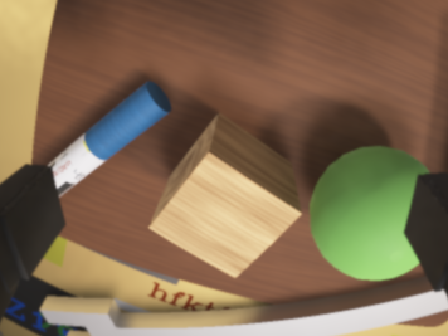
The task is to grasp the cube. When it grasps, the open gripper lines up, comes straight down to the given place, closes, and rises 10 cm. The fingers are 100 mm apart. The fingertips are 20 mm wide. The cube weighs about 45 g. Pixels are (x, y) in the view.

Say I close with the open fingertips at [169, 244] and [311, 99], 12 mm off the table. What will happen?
It's held firmly, and lifts cleanly.
